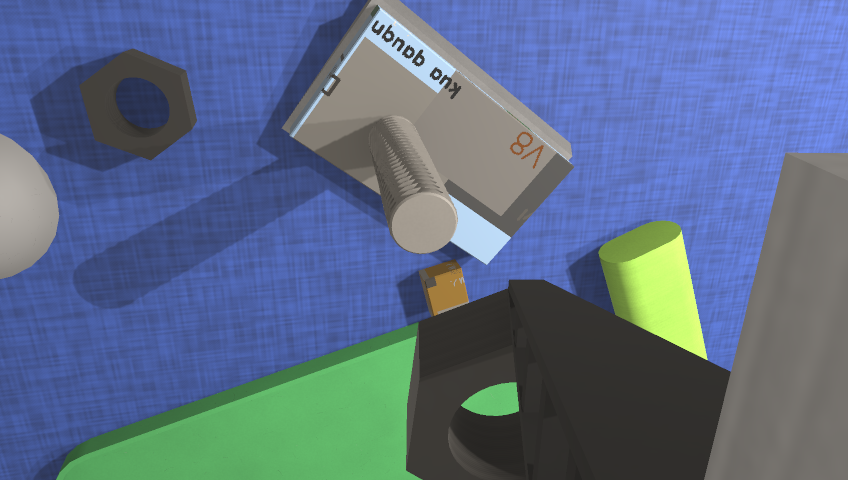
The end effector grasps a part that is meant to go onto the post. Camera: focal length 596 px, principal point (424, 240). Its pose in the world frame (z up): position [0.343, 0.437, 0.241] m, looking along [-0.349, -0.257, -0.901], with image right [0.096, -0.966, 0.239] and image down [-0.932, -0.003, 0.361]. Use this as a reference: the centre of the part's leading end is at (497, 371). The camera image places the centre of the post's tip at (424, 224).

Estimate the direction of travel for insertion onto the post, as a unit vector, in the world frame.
[0.11, -0.07, -0.99]
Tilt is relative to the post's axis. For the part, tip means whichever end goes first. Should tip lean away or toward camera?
toward
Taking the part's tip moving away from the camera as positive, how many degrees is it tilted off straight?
7°
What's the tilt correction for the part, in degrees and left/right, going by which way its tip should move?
6° left
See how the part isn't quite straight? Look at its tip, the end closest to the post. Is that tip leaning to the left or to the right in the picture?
Right
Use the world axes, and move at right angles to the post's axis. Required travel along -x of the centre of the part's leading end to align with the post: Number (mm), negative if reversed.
+0.5
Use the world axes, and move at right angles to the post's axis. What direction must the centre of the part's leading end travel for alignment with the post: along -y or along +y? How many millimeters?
3.7 mm +y
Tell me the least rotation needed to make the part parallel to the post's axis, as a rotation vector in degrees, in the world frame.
[9, -4, 1]
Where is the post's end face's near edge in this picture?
(413, 197)
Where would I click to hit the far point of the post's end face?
(434, 250)
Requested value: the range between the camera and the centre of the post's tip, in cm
16.6 cm
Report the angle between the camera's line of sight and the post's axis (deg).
28
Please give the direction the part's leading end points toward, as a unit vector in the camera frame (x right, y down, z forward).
[-0.02, -0.39, 0.92]
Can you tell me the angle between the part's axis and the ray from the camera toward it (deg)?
36
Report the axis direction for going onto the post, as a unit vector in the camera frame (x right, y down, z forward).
[-0.16, -0.46, 0.87]
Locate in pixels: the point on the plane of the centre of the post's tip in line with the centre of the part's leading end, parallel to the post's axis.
(437, 223)
